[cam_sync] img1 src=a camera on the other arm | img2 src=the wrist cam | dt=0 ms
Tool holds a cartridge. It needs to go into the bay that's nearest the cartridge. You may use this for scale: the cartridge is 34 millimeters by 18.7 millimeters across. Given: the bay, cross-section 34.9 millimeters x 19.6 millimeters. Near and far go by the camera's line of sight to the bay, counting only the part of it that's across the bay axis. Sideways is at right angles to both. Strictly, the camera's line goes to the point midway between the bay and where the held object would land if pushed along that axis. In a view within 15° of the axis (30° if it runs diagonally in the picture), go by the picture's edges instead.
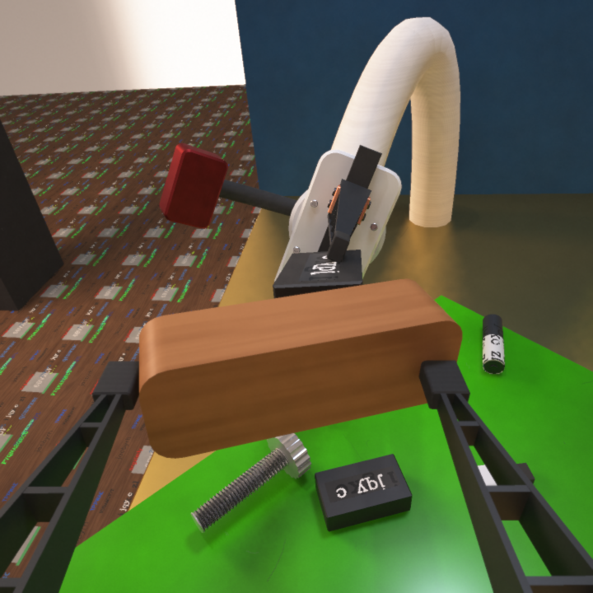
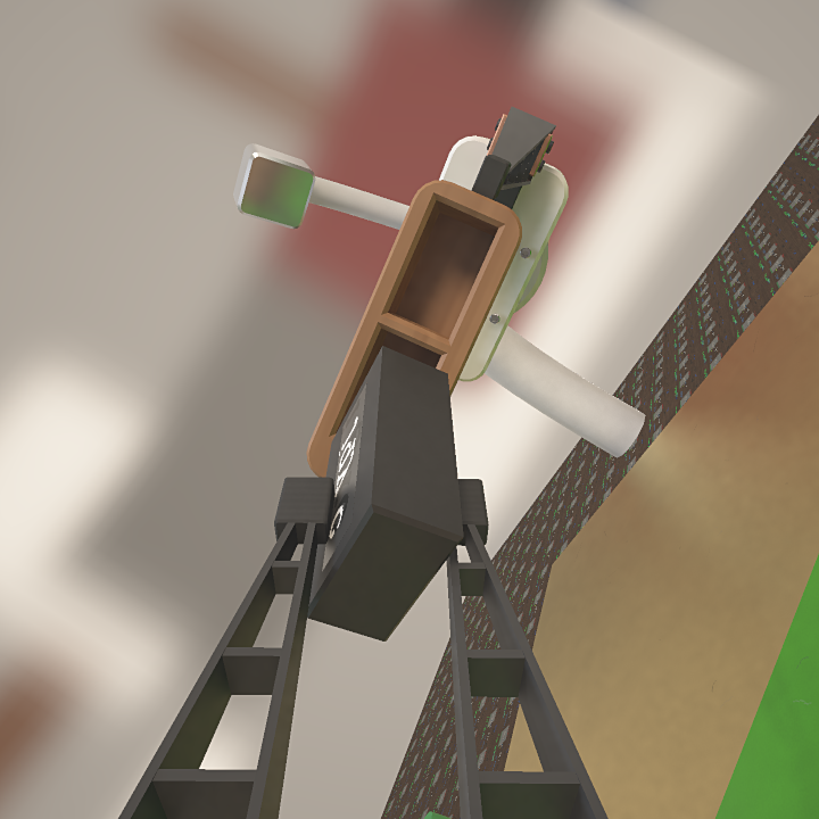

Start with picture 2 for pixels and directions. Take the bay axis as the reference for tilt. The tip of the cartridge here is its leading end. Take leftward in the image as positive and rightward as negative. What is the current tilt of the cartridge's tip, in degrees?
5°
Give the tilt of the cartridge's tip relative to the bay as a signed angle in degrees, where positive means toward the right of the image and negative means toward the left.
-5°
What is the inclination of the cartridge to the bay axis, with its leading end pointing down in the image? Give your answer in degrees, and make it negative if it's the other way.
-27
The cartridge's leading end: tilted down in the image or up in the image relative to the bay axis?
Up
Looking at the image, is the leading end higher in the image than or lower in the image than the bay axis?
Lower
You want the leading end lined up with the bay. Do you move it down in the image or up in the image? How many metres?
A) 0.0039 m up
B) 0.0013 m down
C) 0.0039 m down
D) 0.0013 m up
D
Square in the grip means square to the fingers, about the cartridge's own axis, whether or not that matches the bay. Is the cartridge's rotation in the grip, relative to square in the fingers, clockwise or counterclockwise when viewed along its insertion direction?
Clockwise
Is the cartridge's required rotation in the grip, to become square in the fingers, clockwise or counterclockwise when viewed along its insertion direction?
Counterclockwise
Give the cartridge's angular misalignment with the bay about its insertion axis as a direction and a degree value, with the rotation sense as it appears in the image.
clockwise 3 deg
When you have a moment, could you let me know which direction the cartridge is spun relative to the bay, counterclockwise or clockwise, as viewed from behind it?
Clockwise
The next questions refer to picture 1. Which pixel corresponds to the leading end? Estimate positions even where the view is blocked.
(318, 307)
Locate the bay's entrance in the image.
(333, 327)
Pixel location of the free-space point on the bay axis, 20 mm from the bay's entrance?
(315, 297)
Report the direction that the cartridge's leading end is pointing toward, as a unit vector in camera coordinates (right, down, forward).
[-0.12, 0.29, -0.95]
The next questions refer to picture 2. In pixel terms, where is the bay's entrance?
(387, 395)
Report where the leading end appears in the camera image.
(387, 407)
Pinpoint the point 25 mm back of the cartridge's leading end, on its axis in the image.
(384, 465)
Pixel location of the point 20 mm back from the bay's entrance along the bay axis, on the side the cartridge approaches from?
(377, 403)
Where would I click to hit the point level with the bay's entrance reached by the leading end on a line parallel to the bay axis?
(395, 400)
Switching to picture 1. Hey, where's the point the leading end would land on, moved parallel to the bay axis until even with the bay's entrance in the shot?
(333, 333)
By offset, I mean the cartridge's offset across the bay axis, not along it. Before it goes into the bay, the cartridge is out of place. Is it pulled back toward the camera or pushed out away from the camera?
Pushed out
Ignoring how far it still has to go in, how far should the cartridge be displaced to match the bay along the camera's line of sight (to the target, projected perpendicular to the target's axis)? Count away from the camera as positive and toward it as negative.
-2.5 mm
